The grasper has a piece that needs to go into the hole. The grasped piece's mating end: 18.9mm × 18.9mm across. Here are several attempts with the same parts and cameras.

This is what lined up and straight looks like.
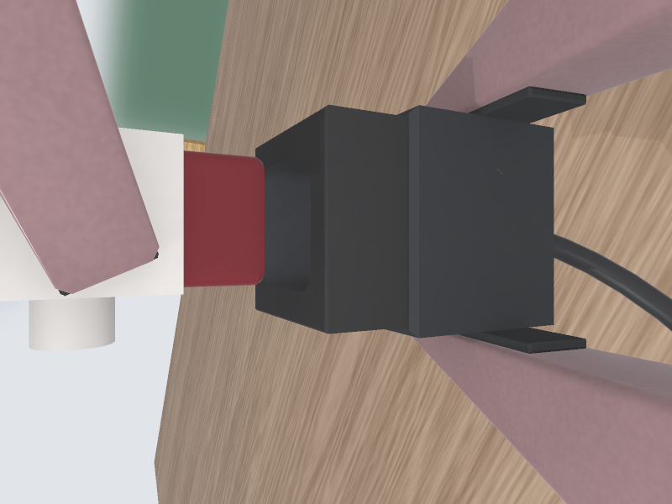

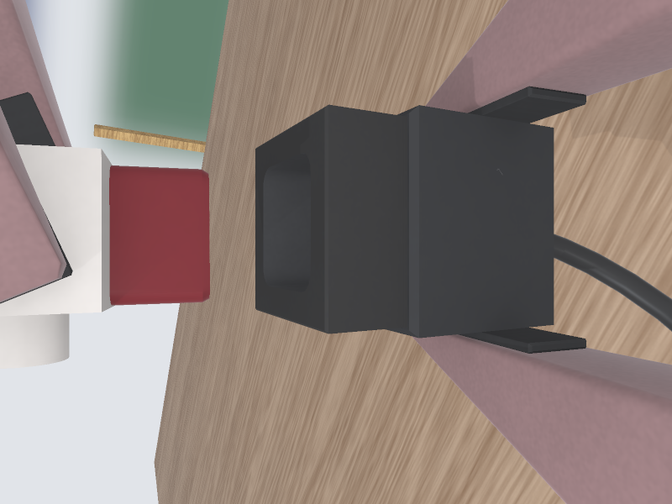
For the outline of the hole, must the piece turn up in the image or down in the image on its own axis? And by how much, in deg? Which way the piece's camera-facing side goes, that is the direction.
2° down
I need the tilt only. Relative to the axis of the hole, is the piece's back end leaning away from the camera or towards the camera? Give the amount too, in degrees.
10° away
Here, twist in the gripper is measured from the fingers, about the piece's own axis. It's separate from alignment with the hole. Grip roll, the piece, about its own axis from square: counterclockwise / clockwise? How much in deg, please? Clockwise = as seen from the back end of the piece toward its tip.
0°
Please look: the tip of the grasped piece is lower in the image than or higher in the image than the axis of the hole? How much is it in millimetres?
2.5 mm lower
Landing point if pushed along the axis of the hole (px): (283, 239)
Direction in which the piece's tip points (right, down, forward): [0.95, -0.01, 0.30]

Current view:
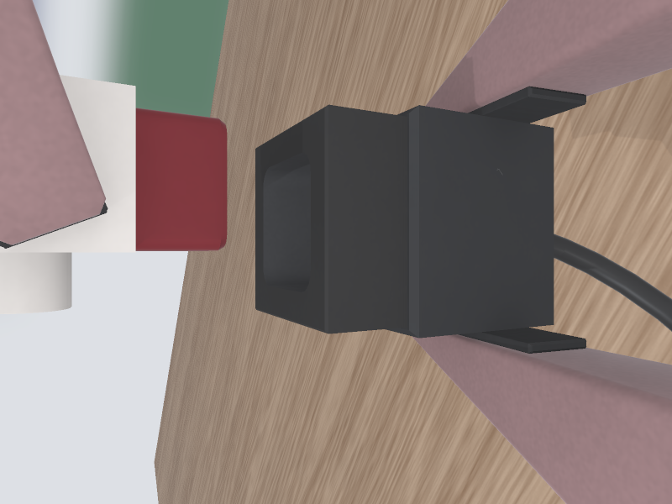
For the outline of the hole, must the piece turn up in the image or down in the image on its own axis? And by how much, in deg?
0°
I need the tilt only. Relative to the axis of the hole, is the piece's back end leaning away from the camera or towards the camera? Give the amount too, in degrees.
1° towards
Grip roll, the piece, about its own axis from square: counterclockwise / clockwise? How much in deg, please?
0°
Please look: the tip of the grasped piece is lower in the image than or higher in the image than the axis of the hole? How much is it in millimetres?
5.0 mm higher
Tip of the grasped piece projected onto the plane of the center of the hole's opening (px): (283, 194)
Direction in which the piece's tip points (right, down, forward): [0.89, 0.00, 0.47]

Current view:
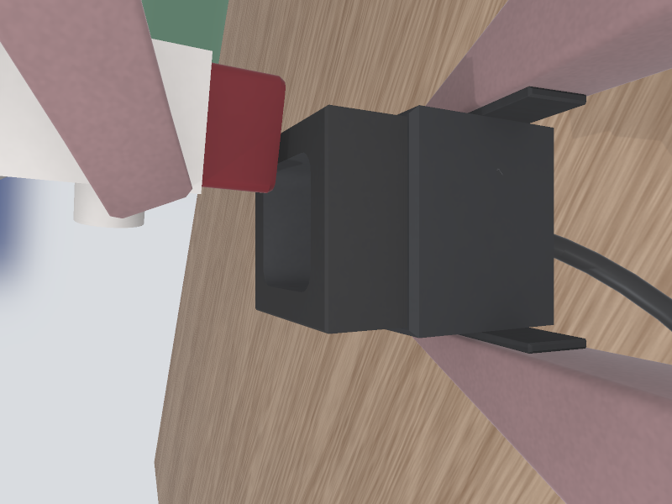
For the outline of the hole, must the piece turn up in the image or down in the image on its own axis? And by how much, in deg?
13° up
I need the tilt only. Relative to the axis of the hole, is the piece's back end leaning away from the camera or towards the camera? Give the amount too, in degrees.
4° away
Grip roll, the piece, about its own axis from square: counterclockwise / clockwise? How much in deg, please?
13° counterclockwise
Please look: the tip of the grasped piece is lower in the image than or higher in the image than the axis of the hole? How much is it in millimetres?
14.9 mm higher
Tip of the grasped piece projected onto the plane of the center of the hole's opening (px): (271, 136)
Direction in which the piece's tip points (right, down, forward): [0.91, 0.05, 0.40]

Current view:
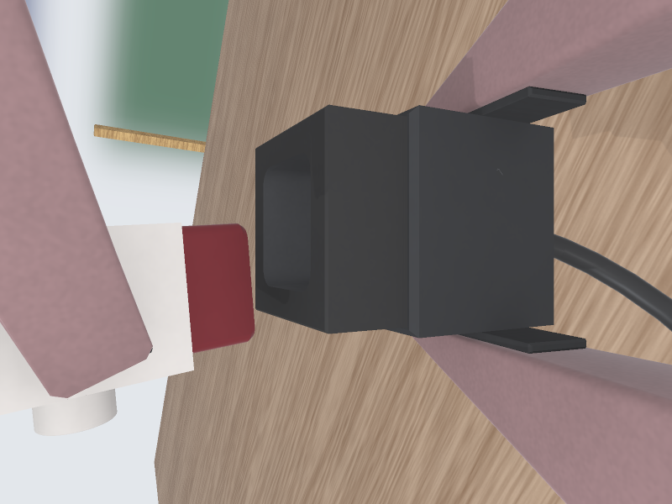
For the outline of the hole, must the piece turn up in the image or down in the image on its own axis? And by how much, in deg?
0°
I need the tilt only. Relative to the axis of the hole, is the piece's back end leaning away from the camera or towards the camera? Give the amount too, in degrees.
9° towards
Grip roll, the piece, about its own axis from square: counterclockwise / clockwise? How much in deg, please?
0°
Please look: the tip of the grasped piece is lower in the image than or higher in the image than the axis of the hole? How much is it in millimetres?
9.4 mm lower
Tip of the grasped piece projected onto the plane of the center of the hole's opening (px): (271, 279)
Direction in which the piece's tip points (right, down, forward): [0.80, -0.08, 0.59]

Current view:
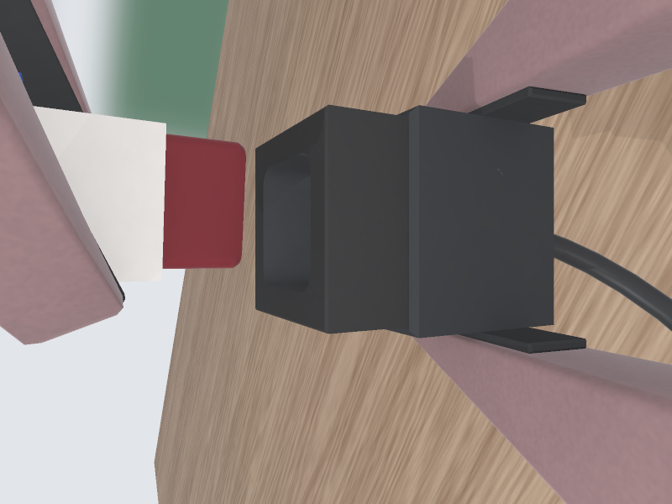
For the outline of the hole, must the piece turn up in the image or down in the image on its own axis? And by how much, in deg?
6° up
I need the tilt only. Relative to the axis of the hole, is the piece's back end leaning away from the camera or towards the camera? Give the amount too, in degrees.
3° towards
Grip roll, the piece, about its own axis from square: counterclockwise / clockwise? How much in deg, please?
22° counterclockwise
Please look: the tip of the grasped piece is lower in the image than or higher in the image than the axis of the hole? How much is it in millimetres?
3.0 mm higher
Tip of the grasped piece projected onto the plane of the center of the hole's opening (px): (278, 207)
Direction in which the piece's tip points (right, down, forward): [0.87, 0.01, 0.50]

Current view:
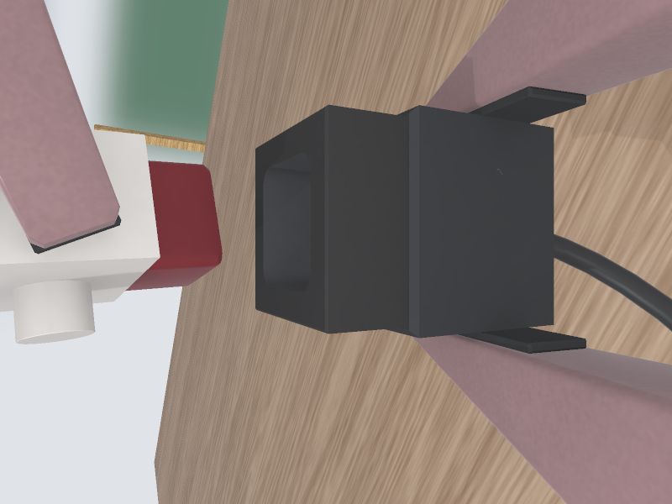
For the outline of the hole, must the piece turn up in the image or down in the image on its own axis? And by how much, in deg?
16° down
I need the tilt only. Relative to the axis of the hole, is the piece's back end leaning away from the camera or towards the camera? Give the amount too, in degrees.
9° towards
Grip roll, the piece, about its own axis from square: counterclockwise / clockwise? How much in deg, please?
0°
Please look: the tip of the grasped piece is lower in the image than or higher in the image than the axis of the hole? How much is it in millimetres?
0.9 mm lower
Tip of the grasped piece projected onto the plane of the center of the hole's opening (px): (252, 229)
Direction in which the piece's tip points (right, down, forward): [0.81, -0.04, 0.59]

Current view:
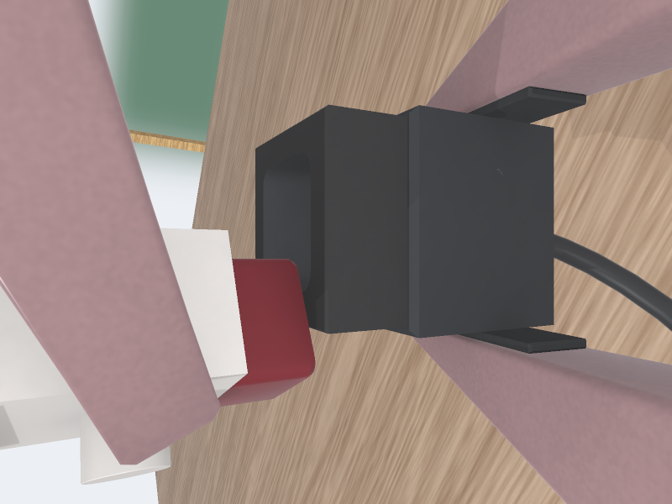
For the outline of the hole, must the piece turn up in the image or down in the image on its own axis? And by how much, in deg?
26° down
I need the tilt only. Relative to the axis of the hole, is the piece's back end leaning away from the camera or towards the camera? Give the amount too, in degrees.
2° towards
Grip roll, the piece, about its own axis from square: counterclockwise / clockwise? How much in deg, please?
26° counterclockwise
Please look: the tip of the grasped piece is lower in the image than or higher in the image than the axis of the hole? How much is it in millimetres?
17.5 mm lower
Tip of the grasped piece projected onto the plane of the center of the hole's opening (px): (287, 330)
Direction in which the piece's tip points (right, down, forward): [0.87, 0.01, 0.49]
